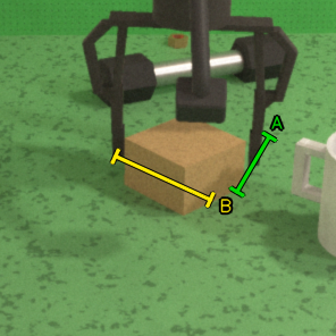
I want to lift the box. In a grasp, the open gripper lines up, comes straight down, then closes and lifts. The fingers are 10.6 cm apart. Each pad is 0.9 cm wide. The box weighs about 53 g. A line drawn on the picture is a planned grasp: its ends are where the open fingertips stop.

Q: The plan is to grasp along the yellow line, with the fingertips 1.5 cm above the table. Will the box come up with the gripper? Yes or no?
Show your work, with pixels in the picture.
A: Open fingertips: (115, 156) and (210, 199)
Way in: clear.
The fingers overlap it by 2.8 cm from their tips.
Width at the pads: 7.0 cm
Once gripped, the pads press on it about 5° from head-on.
Weight: about 53 g
Center of mass: (184, 163), 2.3 cm horizontally from the middle of where it's gripped
The pads can hold that.
Answer: Yes
